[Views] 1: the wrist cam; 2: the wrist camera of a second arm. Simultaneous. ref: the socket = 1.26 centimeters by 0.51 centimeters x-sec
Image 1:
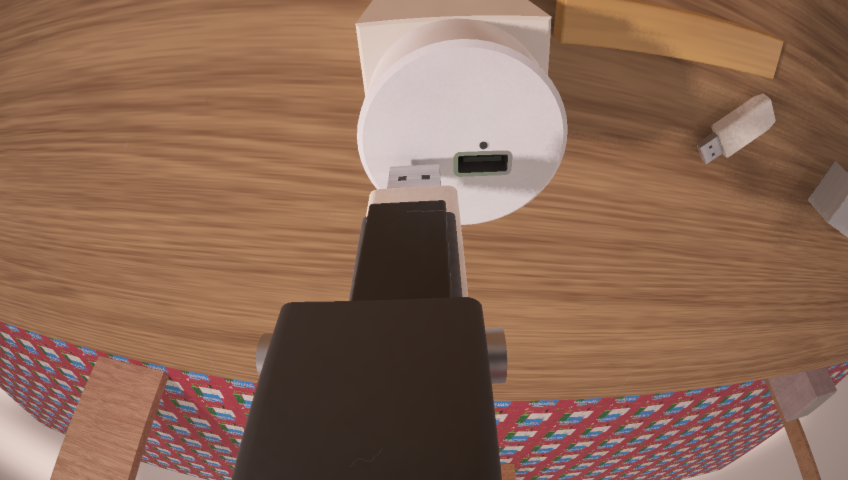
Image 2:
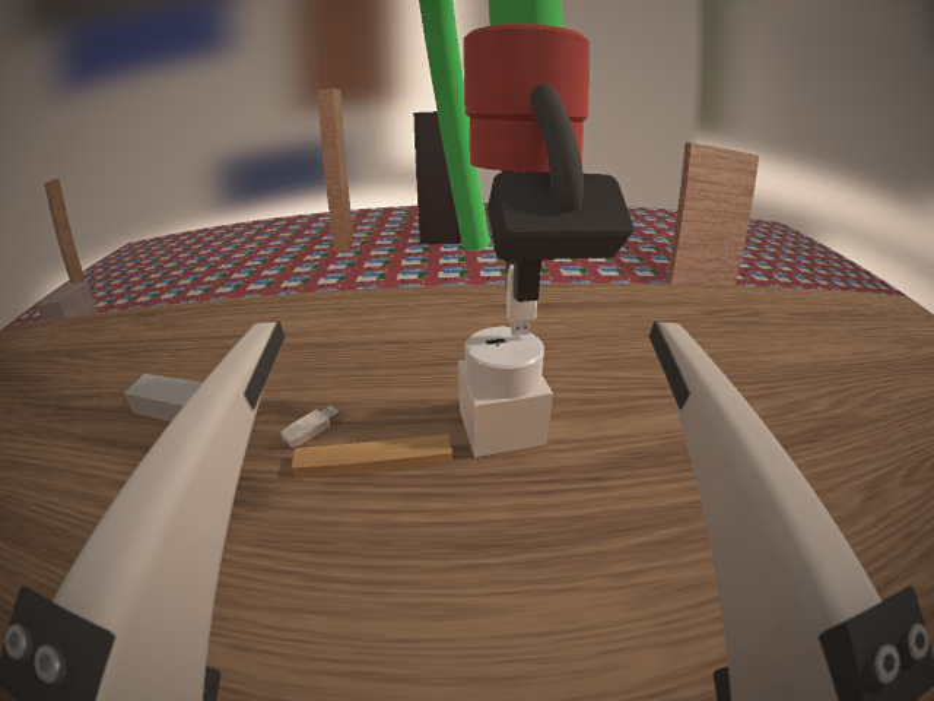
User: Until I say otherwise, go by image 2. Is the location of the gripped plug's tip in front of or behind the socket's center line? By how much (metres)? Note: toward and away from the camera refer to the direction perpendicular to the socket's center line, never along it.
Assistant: Behind, 0.004 m
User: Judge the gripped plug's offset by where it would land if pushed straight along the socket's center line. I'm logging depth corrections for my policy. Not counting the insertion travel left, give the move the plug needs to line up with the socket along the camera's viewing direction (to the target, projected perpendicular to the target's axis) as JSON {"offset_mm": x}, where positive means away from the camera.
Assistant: {"offset_mm": -4}
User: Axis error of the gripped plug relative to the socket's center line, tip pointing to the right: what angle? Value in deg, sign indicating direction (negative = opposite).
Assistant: 0
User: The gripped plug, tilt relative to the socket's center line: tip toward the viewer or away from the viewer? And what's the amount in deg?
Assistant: 0°
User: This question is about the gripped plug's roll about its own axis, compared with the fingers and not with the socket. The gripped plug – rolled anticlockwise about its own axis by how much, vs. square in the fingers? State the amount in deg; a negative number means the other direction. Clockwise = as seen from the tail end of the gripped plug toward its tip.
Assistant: 0
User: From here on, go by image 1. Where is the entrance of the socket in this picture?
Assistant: (482, 163)
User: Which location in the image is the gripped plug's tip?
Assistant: (415, 172)
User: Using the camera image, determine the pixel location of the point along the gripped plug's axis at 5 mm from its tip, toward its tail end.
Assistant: (414, 184)
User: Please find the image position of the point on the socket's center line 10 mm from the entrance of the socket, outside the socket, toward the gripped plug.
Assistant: (487, 186)
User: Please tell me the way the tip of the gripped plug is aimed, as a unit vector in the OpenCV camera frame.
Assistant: [0.00, -0.67, 0.75]
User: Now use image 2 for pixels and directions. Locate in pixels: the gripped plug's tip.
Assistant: (520, 333)
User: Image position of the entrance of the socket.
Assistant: (495, 341)
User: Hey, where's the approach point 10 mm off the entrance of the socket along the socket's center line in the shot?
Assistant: (495, 328)
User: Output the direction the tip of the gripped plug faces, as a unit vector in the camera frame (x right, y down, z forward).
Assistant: [0.02, 0.85, 0.52]
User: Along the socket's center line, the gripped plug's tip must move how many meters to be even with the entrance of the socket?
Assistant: 0.004 m
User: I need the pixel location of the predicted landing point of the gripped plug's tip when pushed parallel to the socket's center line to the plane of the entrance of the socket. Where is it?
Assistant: (519, 339)
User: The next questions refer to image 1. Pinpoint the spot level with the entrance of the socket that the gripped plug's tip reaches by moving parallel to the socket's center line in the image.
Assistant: (415, 164)
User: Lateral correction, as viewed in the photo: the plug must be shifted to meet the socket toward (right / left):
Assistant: Right
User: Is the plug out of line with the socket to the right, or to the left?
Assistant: left
